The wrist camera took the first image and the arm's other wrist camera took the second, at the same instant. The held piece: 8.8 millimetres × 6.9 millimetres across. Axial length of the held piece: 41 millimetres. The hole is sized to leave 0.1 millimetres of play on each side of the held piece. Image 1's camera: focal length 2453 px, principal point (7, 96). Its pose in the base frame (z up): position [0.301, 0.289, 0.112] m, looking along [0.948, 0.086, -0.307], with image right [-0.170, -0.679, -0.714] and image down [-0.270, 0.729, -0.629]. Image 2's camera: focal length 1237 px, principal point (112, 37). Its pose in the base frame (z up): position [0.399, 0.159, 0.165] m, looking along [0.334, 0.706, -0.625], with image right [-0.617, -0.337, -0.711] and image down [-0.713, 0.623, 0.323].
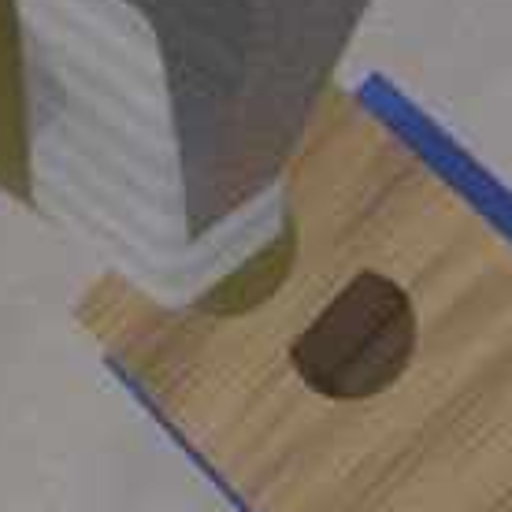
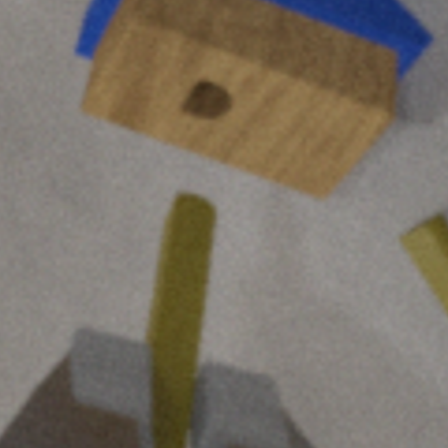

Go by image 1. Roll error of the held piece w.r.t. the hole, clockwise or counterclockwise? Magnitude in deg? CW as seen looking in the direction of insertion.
7.0° counterclockwise
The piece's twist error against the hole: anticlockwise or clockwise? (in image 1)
The twist error is anticlockwise.
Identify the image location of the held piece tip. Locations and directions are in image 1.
(227, 246)
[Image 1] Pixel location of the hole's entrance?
(351, 334)
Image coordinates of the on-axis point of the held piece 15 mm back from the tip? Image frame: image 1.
(125, 173)
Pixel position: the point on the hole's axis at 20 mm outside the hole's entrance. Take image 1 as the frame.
(242, 255)
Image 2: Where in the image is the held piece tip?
(187, 210)
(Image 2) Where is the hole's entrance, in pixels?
(204, 100)
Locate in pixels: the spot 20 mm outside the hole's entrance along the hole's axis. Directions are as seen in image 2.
(189, 199)
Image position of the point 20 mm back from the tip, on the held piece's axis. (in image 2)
(169, 328)
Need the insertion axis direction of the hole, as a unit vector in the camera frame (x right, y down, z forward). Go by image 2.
[0.16, -0.70, 0.70]
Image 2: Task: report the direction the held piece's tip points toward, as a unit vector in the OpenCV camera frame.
[0.16, -0.70, 0.70]
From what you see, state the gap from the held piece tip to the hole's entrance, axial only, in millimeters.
22.2
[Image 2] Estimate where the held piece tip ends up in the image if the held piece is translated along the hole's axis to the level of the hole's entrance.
(203, 100)
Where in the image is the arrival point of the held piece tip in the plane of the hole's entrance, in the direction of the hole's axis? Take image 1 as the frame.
(350, 334)
